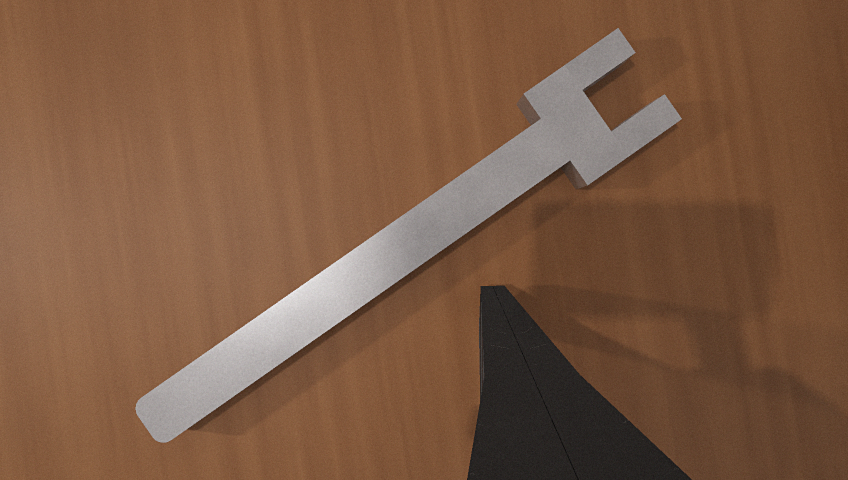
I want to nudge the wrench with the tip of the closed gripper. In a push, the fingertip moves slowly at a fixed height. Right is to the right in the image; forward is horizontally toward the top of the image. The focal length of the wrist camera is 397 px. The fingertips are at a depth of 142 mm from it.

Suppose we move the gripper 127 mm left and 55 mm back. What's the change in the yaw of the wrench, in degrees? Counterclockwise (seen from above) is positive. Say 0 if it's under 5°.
0
